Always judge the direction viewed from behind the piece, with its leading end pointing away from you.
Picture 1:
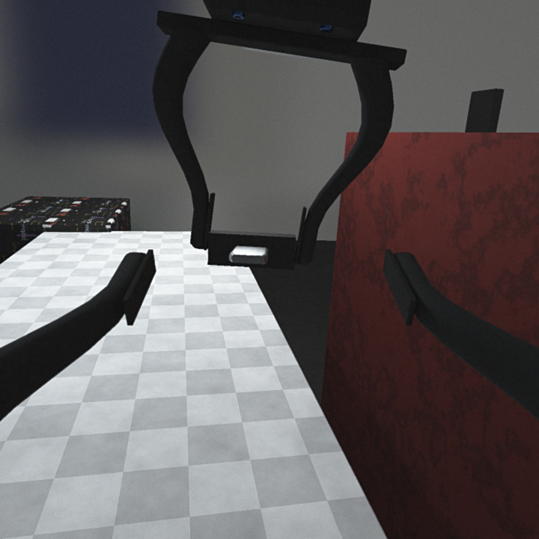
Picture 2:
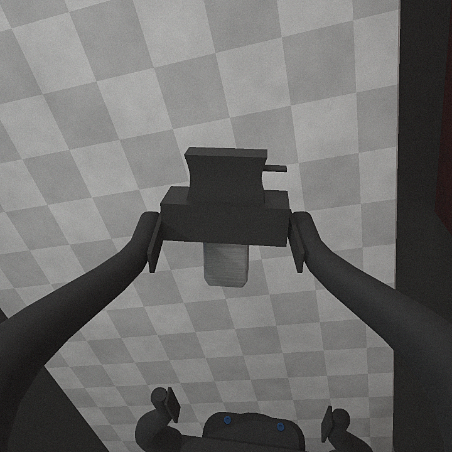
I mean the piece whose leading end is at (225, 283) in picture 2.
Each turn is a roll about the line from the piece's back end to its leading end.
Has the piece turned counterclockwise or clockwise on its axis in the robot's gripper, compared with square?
clockwise
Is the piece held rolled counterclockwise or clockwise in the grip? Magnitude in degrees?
clockwise, 6°
